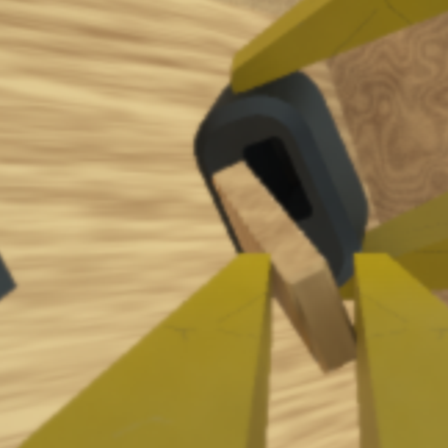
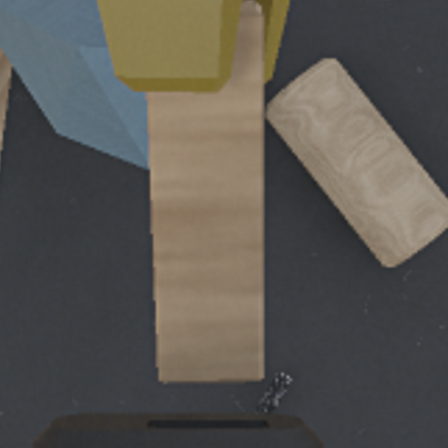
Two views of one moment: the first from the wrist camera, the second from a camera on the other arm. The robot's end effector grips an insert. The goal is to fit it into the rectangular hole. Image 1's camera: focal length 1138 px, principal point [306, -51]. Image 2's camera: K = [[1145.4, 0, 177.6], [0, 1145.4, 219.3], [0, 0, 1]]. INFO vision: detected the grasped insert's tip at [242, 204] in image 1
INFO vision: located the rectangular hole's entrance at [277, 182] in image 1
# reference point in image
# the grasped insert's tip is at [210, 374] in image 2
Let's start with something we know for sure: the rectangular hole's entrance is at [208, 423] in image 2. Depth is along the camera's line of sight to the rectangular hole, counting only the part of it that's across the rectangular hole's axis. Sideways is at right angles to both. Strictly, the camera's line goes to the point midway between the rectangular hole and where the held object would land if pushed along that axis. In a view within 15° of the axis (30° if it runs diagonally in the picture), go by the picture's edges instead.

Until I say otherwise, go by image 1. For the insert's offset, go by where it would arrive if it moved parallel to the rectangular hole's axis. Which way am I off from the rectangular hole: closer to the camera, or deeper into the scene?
Deeper into the scene.
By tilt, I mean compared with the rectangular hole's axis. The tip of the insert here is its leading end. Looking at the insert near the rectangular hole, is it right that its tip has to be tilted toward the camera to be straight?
Yes
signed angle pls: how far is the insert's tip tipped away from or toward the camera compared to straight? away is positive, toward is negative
+17.8°
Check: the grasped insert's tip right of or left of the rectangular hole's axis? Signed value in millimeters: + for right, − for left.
-3
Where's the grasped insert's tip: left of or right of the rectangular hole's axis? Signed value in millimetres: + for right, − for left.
-3
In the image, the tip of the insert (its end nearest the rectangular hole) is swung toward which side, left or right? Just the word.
left
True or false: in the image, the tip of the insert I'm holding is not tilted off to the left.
False
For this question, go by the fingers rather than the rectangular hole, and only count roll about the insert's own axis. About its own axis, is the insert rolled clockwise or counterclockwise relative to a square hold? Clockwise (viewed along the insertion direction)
counterclockwise
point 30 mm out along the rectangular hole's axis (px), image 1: [233, 287]
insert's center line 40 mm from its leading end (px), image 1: [320, 311]
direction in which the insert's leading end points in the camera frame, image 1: [-0.26, -0.07, 0.96]
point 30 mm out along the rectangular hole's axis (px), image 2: [207, 151]
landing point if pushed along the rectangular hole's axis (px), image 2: [210, 418]
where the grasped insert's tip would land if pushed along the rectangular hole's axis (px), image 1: [249, 189]
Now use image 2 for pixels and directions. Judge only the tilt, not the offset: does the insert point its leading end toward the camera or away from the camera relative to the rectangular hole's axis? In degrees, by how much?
away, 25.4°
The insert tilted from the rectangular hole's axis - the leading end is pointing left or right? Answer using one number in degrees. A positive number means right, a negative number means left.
1.0
